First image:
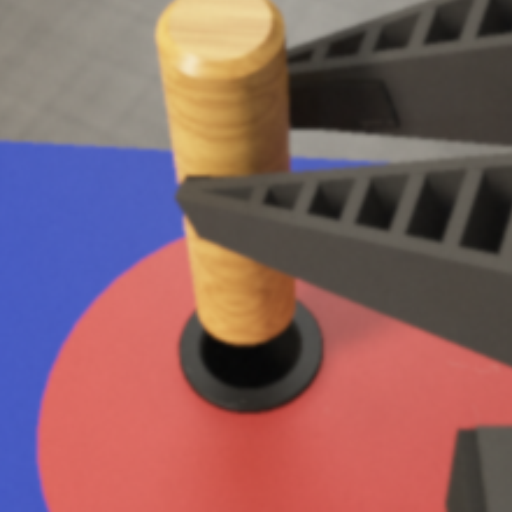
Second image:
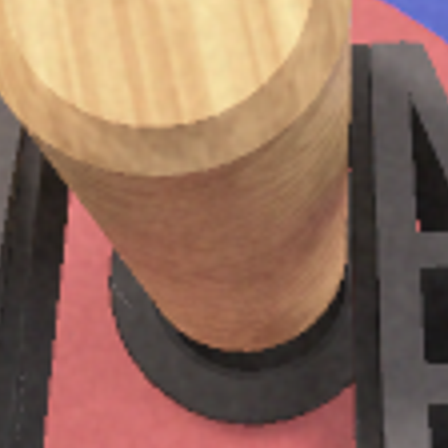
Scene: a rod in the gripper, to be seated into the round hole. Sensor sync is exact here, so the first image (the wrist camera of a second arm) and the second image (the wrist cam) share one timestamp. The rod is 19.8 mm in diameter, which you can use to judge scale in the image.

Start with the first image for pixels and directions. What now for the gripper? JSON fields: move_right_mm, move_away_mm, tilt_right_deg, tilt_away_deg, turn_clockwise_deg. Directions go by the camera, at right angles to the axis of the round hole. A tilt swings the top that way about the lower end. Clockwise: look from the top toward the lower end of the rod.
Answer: {"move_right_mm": -0.1, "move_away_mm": 0.0, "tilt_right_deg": 0, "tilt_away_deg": 0, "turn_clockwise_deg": 0}
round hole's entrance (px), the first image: (250, 345)
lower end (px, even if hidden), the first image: (247, 307)
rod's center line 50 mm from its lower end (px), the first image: (231, 144)
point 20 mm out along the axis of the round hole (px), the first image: (245, 291)
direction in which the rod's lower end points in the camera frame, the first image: [0.04, 0.51, 0.86]
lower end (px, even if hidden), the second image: (244, 249)
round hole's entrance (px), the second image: (252, 273)
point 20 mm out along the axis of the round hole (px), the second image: (241, 238)
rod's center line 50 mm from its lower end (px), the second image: (203, 119)
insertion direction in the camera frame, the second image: [0.00, 0.34, 0.94]
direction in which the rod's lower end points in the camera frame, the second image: [0.00, 0.34, 0.94]
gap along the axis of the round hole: 14 mm
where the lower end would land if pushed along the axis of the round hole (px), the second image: (252, 274)
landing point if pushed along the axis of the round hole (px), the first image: (250, 345)
